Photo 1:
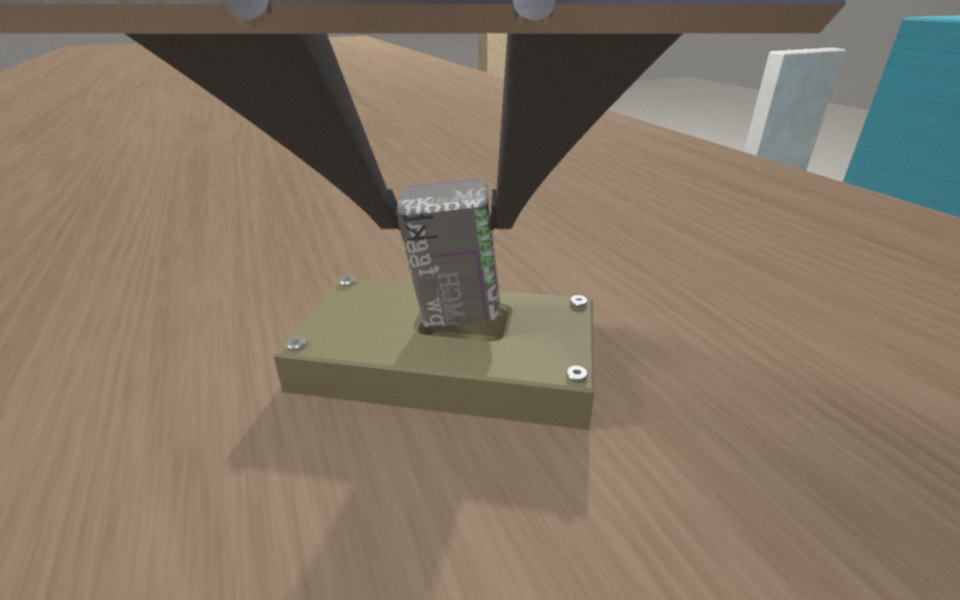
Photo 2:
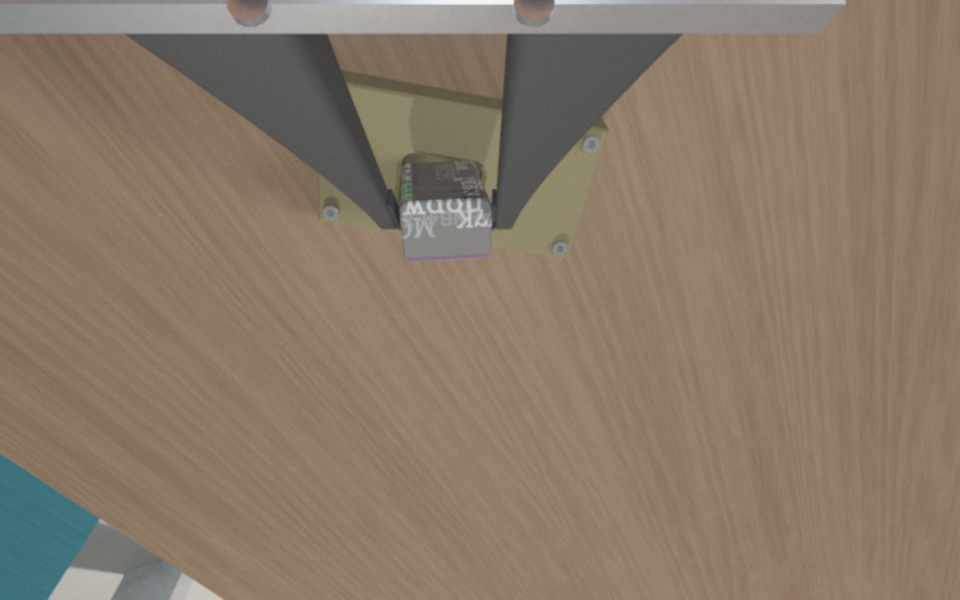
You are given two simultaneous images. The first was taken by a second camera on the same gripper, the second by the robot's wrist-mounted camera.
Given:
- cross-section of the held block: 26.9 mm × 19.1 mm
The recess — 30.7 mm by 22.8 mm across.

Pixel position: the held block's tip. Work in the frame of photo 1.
[462, 307]
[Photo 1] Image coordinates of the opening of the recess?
[464, 317]
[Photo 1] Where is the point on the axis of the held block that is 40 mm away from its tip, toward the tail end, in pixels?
[444, 205]
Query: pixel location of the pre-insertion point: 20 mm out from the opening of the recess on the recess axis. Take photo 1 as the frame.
[463, 268]
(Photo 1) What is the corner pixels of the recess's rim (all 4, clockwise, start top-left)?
[430, 298], [509, 305], [501, 340], [414, 331]
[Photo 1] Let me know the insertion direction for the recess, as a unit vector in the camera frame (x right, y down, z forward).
[0.00, 0.86, 0.51]
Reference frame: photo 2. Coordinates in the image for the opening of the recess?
[439, 187]
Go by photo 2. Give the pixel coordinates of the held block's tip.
[439, 187]
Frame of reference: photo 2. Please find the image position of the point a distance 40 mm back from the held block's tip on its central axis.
[446, 226]
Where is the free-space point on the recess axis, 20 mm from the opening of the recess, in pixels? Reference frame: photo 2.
[436, 211]
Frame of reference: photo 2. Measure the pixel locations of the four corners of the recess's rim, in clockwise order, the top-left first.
[402, 152], [484, 166], [474, 220], [397, 208]
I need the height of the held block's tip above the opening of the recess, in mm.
6 mm
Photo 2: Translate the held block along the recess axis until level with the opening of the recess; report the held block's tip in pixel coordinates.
[440, 180]
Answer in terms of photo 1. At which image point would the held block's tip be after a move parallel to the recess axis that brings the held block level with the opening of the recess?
[462, 322]
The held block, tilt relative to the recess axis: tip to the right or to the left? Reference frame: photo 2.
Left
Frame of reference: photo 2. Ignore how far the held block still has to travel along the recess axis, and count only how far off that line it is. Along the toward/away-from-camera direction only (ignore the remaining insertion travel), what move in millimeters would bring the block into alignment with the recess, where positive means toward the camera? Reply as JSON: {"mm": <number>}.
{"mm": -3}
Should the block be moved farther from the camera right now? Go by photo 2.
Yes
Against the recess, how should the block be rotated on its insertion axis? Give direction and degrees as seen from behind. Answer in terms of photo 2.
Clockwise 10°
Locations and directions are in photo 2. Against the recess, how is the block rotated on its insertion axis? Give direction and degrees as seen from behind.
Anticlockwise 10°
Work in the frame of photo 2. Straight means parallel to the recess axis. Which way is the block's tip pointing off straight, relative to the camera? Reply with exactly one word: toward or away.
away
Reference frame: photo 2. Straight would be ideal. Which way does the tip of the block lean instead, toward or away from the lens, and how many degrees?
Away from the lens, 7°
